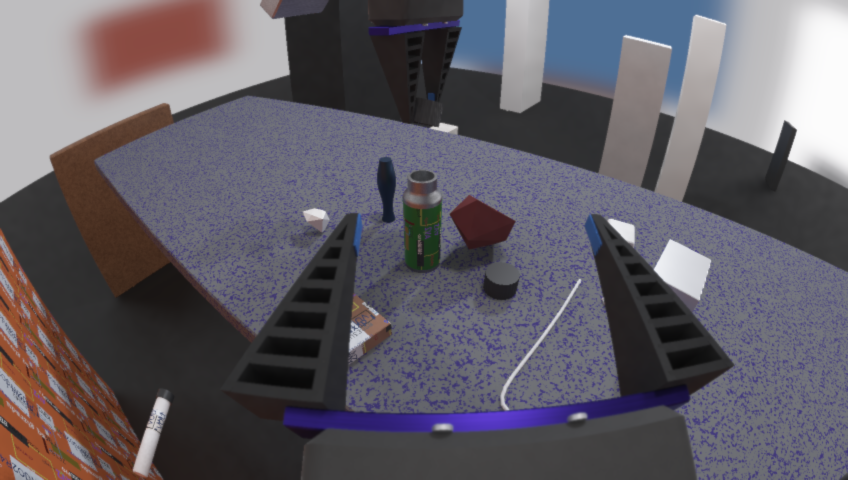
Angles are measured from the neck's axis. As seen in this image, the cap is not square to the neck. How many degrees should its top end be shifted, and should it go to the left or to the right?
12 degrees, to the left
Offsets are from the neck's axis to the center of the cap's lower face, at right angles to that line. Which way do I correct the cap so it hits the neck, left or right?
right
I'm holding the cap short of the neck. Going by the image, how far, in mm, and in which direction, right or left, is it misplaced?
2.6 mm, left
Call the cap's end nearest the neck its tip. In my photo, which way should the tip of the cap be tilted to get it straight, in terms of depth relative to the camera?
Away from the camera
